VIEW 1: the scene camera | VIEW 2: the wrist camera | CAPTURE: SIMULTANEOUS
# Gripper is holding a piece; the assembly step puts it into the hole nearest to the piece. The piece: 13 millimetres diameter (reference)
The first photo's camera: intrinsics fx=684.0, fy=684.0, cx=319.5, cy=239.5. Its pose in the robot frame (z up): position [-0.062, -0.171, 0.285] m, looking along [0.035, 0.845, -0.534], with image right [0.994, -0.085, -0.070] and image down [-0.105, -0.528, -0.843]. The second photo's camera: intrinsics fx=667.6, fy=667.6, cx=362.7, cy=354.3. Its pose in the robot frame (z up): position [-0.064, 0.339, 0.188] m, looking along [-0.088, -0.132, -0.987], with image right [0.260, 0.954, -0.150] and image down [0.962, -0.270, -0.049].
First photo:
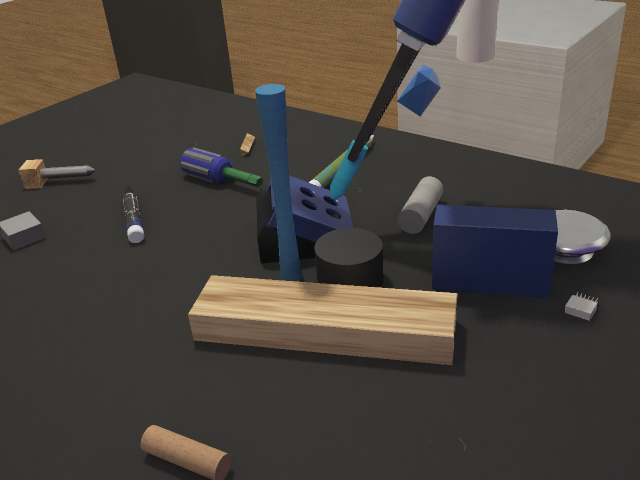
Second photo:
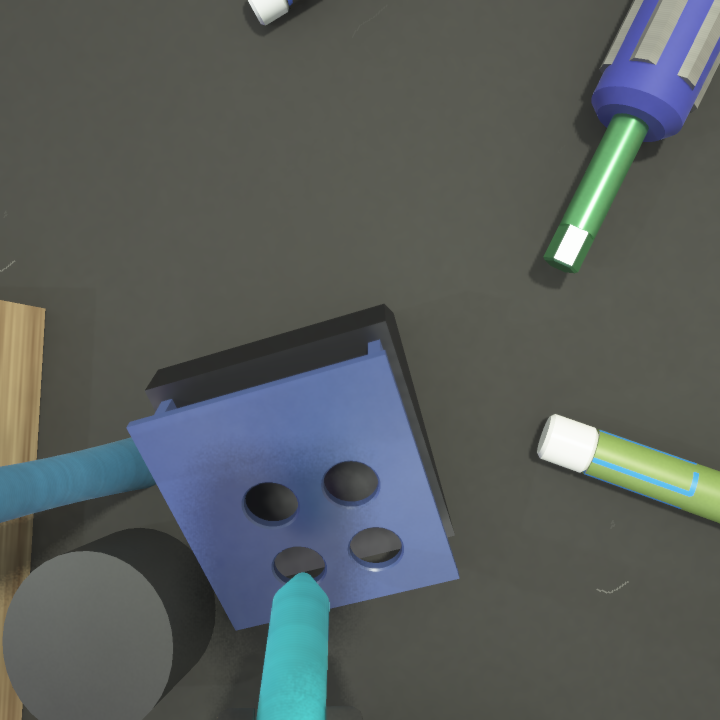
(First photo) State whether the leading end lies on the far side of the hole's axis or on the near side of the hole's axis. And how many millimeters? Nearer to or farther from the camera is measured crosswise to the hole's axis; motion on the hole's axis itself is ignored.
far side, 2.0 mm
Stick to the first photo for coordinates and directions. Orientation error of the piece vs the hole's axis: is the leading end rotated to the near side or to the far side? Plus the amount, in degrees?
near side, 1 degree
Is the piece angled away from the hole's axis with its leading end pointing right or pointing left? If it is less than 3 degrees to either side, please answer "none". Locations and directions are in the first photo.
none
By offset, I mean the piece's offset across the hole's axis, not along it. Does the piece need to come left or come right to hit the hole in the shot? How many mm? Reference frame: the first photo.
Right, 5.8 mm
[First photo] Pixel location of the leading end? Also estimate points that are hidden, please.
(333, 198)
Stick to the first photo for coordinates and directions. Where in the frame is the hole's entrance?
(333, 213)
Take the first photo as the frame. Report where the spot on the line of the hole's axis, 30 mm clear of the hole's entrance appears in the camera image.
(350, 181)
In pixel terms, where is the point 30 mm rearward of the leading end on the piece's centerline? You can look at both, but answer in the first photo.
(349, 165)
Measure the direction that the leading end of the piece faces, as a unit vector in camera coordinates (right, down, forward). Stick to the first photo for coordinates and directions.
[-0.41, 0.80, 0.43]
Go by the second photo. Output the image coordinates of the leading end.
(303, 579)
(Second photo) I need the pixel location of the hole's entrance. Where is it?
(299, 568)
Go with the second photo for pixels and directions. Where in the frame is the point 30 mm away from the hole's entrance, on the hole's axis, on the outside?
(286, 667)
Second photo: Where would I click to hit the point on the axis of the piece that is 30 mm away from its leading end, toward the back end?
(293, 688)
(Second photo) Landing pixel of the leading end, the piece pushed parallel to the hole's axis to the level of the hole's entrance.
(306, 550)
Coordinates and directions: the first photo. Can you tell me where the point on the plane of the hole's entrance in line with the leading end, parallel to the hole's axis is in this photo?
(327, 208)
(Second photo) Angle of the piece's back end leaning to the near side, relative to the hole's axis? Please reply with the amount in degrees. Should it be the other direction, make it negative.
1
